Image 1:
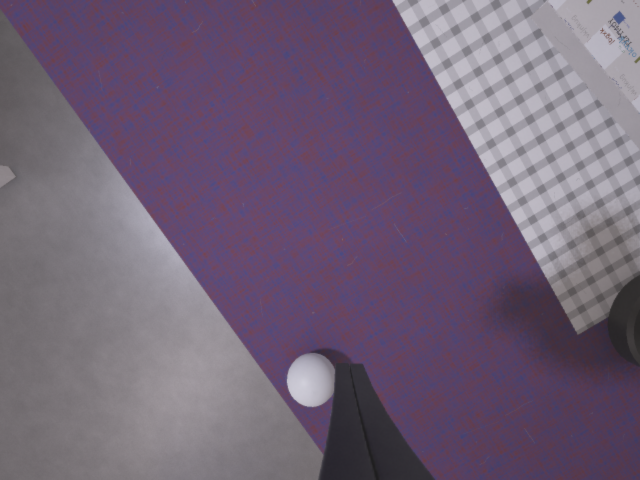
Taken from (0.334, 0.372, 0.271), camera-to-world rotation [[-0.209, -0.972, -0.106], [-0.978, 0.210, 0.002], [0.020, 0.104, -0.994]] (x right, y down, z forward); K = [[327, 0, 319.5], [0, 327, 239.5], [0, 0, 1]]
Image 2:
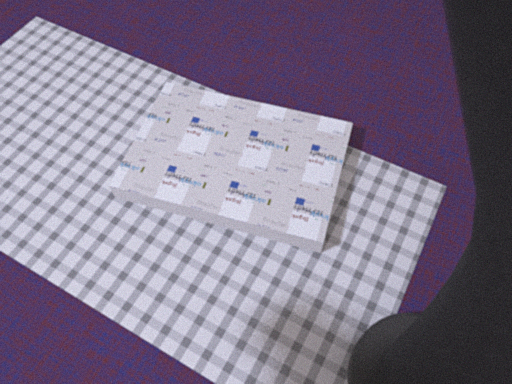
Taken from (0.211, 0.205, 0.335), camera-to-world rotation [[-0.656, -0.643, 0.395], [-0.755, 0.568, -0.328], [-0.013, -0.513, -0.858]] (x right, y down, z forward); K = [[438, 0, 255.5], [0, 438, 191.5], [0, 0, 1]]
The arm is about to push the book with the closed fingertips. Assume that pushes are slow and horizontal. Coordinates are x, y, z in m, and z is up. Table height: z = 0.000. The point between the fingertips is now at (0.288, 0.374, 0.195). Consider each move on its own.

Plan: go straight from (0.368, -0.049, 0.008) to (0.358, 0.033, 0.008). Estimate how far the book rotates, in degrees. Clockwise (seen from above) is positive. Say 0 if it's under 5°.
26

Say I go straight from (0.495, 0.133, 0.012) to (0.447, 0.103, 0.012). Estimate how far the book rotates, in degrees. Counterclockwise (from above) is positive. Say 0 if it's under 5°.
0

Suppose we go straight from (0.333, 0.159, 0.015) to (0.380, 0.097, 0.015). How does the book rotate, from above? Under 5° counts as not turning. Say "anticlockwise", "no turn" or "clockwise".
no turn

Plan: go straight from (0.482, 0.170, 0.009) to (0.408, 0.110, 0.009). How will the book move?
It slides, and turns counterclockwise by about 15° (seen from above).

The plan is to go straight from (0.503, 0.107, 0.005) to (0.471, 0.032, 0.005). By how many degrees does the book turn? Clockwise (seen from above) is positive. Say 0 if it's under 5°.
30

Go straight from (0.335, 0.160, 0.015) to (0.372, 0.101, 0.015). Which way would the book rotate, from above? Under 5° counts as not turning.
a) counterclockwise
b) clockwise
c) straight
c

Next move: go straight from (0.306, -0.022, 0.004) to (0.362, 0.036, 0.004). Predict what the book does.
It slides along with almost no turn.

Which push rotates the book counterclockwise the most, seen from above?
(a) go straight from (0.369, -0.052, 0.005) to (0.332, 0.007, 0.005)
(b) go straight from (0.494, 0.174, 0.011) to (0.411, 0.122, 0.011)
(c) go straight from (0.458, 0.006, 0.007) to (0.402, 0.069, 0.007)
(b)

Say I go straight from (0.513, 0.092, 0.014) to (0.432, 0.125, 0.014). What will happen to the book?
It slides, and turns counterclockwise by about 25° (seen from above).

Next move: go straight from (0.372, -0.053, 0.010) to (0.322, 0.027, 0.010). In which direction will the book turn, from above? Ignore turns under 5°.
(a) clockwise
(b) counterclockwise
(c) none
a

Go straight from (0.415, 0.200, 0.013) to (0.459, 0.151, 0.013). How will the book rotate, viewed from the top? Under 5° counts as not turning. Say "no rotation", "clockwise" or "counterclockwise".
clockwise
